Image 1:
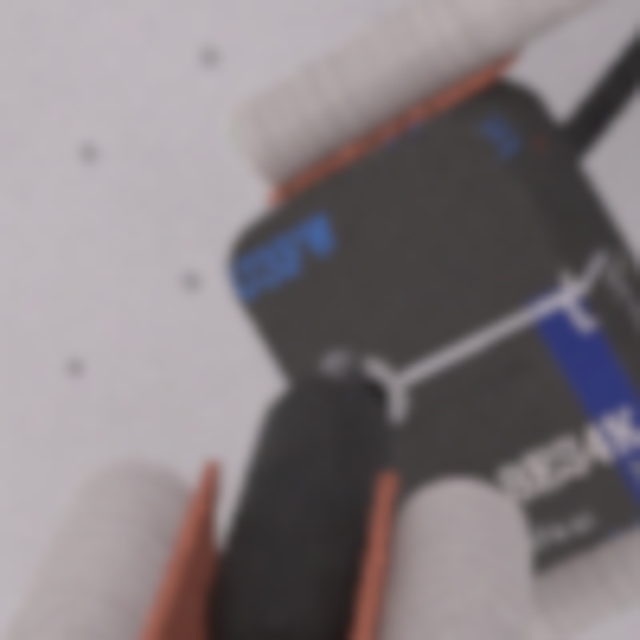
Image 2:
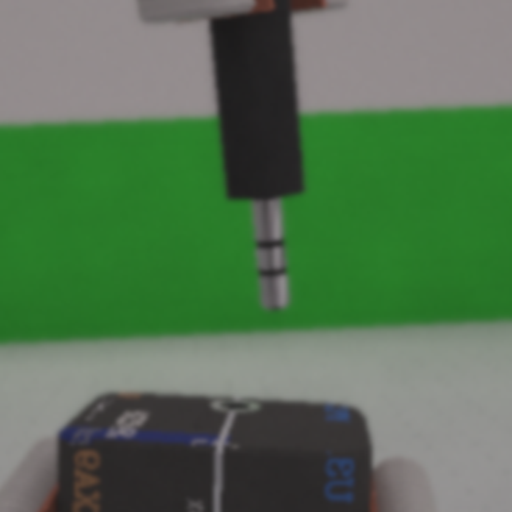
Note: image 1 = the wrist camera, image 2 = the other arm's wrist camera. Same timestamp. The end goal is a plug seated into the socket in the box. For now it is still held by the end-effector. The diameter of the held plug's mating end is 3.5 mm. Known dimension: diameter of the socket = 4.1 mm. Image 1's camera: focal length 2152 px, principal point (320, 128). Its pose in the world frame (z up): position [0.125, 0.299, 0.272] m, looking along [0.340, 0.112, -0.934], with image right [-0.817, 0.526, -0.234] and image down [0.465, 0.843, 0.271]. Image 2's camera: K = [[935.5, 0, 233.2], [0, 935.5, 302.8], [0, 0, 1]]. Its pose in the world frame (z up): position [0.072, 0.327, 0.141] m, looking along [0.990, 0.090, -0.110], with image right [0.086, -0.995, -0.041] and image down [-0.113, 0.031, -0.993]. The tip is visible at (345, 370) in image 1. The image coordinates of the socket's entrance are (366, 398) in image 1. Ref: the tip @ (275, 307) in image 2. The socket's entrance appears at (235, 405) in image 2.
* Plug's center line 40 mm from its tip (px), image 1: (287, 618)
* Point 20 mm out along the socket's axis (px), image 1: (295, 487)
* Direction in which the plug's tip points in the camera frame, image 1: [0.09, -0.24, 0.97]
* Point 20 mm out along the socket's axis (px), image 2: (241, 253)
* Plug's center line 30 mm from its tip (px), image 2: (253, 56)
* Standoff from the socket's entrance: 13.9 mm
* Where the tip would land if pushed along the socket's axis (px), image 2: (271, 417)
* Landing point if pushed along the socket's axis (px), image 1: (391, 316)
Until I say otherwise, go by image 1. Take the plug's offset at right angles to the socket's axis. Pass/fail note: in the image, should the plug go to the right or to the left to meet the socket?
To the left
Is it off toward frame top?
Yes
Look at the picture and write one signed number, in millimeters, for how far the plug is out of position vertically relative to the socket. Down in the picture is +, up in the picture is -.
-7.1 mm
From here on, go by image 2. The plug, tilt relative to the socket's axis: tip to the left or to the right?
Right
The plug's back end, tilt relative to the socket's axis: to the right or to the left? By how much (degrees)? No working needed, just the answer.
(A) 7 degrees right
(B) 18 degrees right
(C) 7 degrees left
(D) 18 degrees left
C
